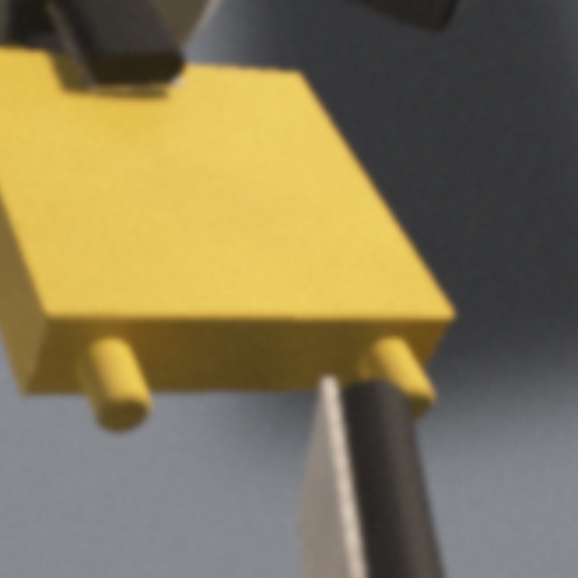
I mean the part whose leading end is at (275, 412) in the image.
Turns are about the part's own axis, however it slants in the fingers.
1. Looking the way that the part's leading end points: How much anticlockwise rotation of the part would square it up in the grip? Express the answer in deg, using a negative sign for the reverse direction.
-8
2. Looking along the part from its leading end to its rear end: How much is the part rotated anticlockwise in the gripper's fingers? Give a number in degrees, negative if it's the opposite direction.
-8
